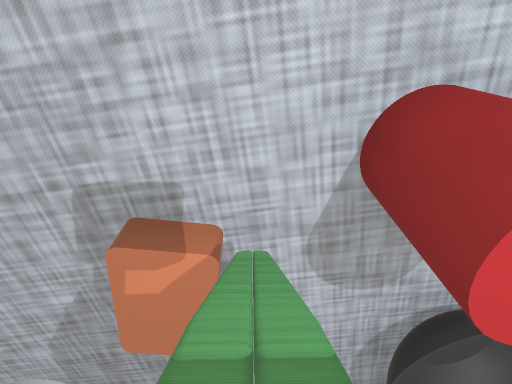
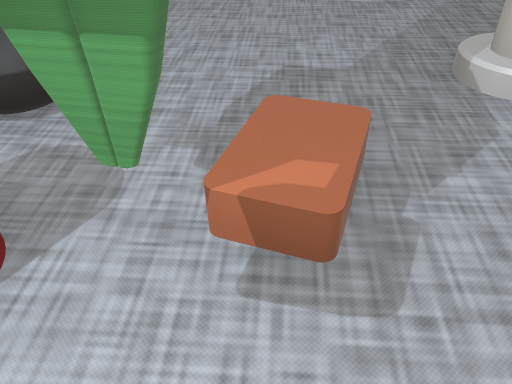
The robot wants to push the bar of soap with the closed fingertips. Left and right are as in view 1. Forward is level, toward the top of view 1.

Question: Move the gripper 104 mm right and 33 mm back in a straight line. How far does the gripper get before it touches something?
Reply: All the way
